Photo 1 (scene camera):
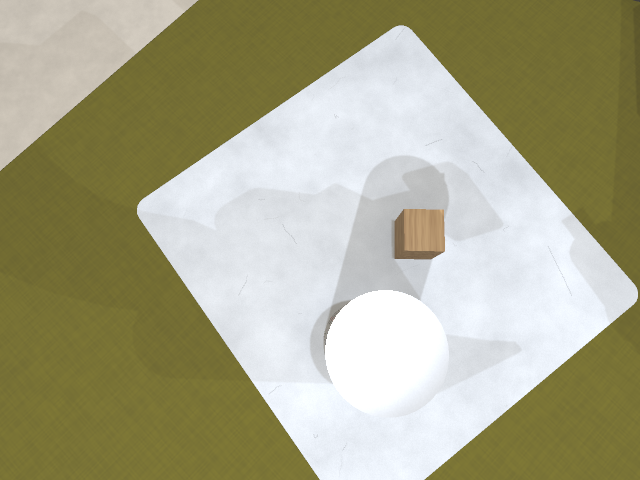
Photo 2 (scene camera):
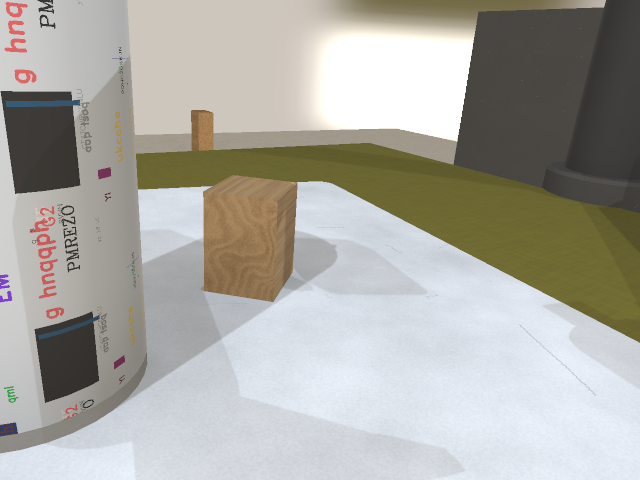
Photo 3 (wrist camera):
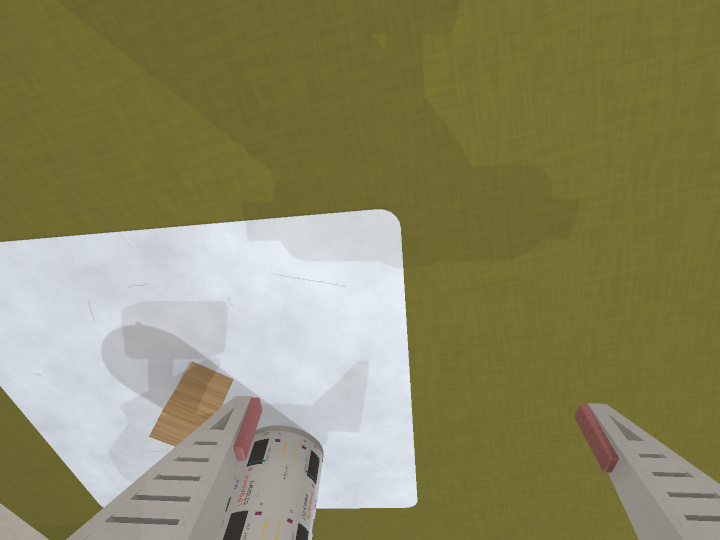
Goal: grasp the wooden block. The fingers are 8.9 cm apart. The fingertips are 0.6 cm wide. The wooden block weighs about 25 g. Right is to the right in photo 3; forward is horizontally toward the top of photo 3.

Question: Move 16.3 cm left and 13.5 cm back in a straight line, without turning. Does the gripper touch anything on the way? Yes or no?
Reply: No
